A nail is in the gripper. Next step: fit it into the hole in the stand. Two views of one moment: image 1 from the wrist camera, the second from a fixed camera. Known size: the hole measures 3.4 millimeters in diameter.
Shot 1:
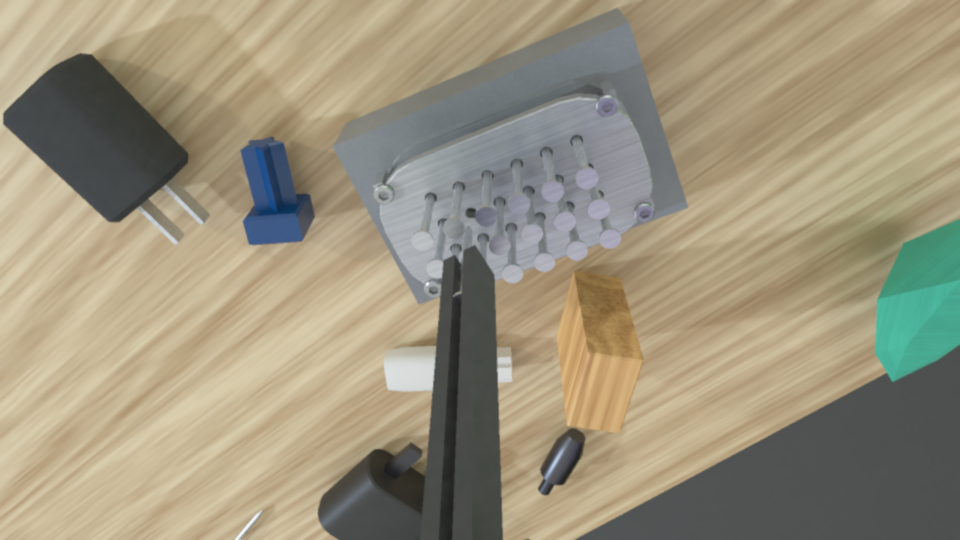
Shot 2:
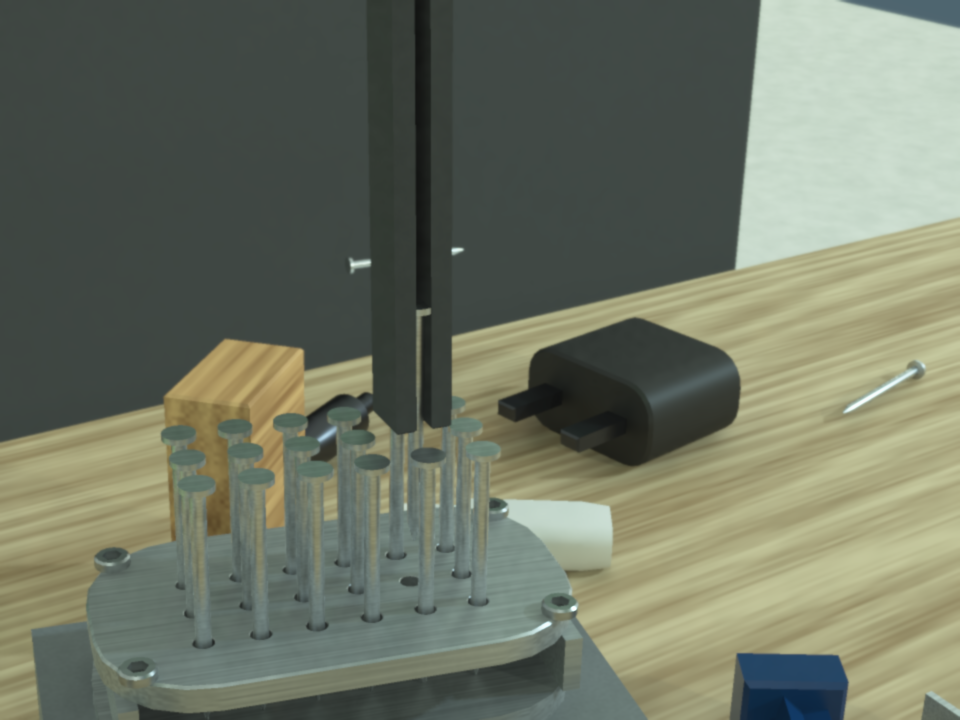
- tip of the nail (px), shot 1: [468, 226]
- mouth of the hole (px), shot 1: [471, 213]
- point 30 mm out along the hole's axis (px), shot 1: [467, 262]
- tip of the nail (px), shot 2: [414, 540]
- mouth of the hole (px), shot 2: [410, 580]
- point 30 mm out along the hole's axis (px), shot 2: [412, 416]
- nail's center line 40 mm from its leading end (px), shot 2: [417, 313]
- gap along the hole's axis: 7.3 mm
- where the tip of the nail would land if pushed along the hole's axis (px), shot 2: [413, 578]
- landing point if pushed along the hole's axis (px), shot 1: [469, 215]
